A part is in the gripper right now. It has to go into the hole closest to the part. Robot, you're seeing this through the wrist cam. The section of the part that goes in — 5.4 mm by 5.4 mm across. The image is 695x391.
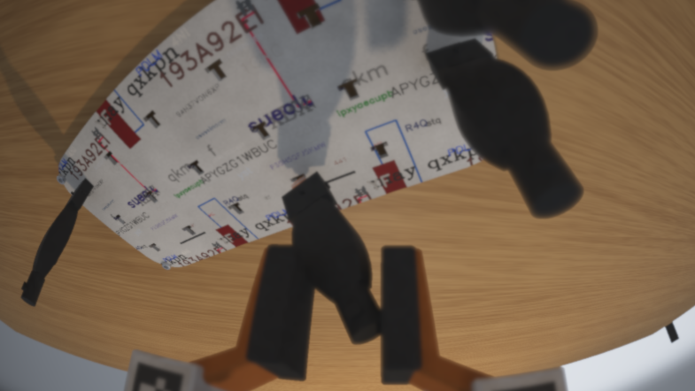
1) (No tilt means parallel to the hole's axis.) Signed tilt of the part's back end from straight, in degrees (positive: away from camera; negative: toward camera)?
-14°

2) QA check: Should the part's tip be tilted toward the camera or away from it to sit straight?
The tip should be tilted 14° toward the camera.

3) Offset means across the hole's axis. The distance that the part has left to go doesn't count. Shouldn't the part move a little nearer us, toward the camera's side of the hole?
No

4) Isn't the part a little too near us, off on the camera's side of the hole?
Yes

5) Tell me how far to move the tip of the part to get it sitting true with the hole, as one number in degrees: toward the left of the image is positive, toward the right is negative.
-16°
